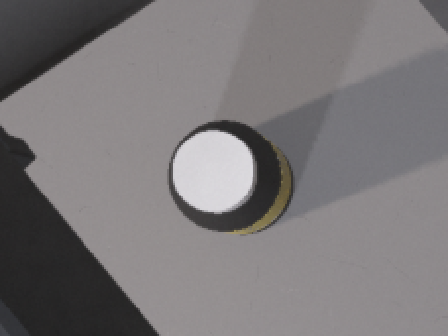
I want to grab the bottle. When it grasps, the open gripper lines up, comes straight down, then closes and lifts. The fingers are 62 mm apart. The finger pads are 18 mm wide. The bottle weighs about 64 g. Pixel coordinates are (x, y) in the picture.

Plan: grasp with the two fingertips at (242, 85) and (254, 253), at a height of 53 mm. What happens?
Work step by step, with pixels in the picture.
Way in: clear.
The fingers overlap it by 28 mm from their tips.
Width at the pads: 40 mm
Once gripped, the pads press on it head-on.
Weight: about 64 g
Center of mass: (231, 179), 8 mm horizontally from the middle of where it's gripped
The pads can hold that.
Answer: It's held firmly, and lifts cleanly.
